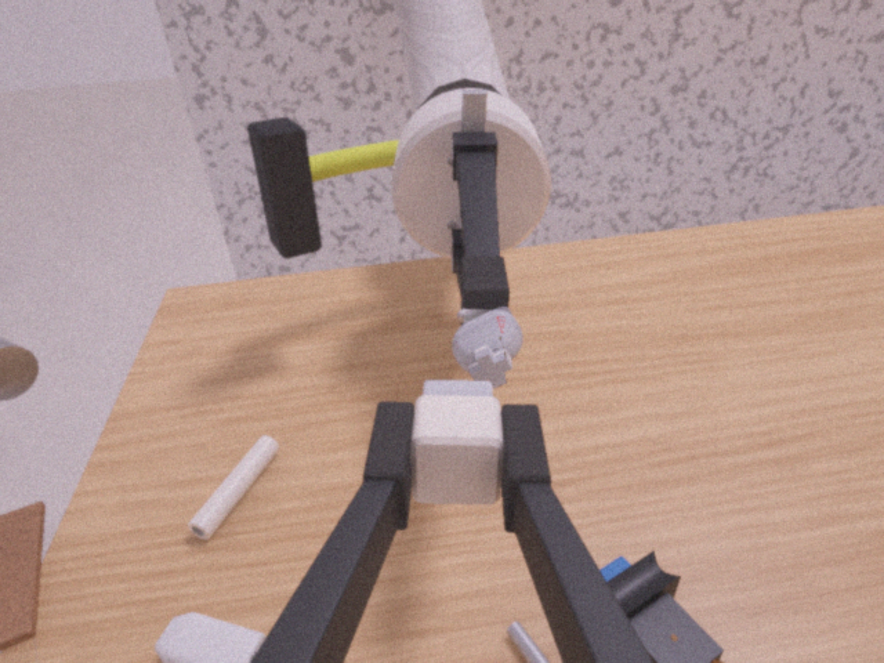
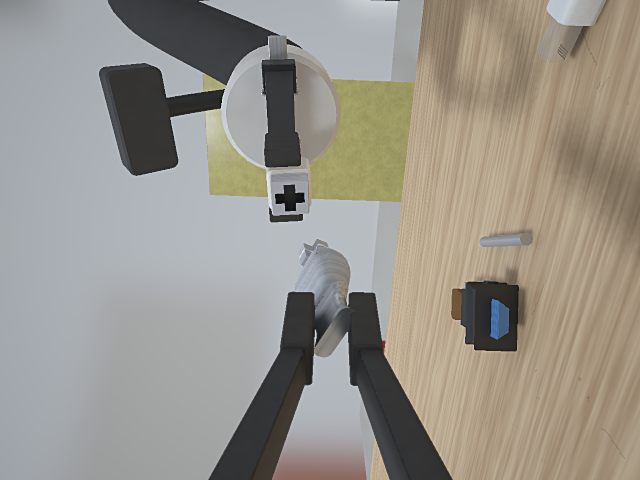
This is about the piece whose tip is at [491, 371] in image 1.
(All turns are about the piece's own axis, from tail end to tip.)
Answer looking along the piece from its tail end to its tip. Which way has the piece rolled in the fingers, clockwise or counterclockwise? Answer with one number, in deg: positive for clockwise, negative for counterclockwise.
29
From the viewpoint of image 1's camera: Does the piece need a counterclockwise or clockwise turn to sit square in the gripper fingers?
Clockwise
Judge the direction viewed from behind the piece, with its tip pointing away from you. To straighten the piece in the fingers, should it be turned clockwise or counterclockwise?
Counterclockwise
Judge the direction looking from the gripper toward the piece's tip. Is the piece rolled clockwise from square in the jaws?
Yes
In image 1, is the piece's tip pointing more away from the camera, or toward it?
Toward
